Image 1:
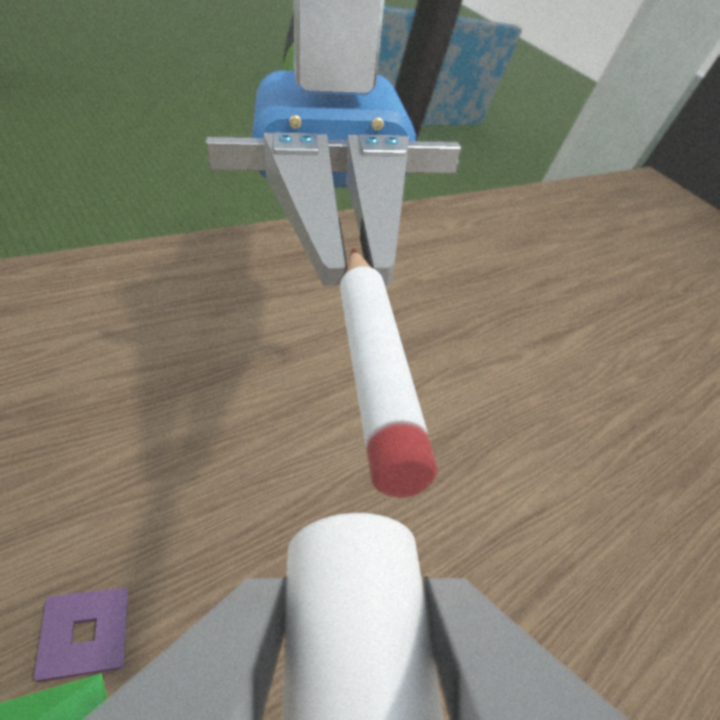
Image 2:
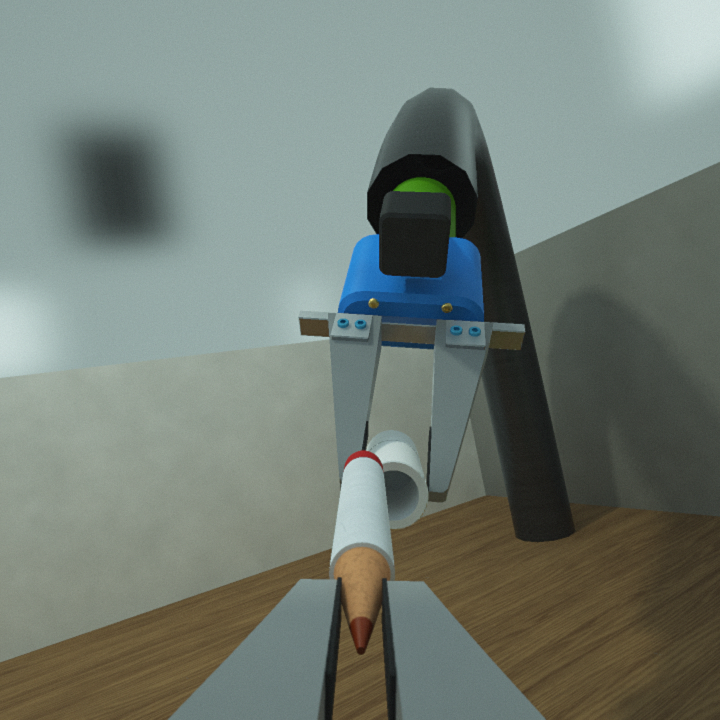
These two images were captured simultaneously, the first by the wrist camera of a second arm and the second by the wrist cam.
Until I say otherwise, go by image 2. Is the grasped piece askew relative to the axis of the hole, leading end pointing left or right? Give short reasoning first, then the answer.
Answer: Leading end at (363, 468)
50 mm back along its center line: (362, 530)
If it were straight, that would be at (354, 520)
The difference has a component of 8.6 px right
At about 4.36 px/mm, that's 8.6 / 4.36 = 2.0 mm
Its back end leans asin(2.0 / 50) = 2° that way, so its leading end points left
Answer: Left
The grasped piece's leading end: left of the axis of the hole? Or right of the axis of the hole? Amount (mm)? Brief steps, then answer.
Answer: Leading end at (363, 468), hole at (393, 495)
Gap along the axis ≈ 7.3 mm
Pushed straight in, it lands at (364, 463)
Its miss has a component of 29.0 px left
Scale that way ≈ 2.97 px/mm
Offset = 29.0 / 2.97 = 9.8 mm
Answer: Left, 9.8 mm
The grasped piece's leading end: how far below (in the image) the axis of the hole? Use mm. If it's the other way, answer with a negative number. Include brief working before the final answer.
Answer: Leading end at (363, 468), hole at (393, 495)
Gap along the axis ≈ 7.3 mm
Pushed straight in, it lands at (364, 463)
Its miss has a component of 31.5 px up in the image
Scale that way ≈ 2.94 px/mm
Offset = 31.5 / 2.94 = 10.7 mm
Answer: -10.7
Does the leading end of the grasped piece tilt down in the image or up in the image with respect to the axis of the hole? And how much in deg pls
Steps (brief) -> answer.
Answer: Leading end at (363, 468)
50 mm back along its center line: (362, 530)
If it were straight, that would be at (354, 520)
The difference has a component of 9.9 px down in the image
At about 4.32 px/mm, that's 9.9 / 4.32 = 2.3 mm
Its back end leans asin(2.3 / 50) = 3° that way, so its leading end points up in the image
Answer: Up, 3 degrees
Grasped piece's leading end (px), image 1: (405, 480)
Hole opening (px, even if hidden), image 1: (351, 548)
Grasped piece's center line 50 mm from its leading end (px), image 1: (370, 326)
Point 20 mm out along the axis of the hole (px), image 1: (346, 462)
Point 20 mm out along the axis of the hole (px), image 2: (394, 514)
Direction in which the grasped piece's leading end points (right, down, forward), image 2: [0.02, -0.08, 1.00]
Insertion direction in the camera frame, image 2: [0.06, -0.04, 1.00]
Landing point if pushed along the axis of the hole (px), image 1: (411, 514)
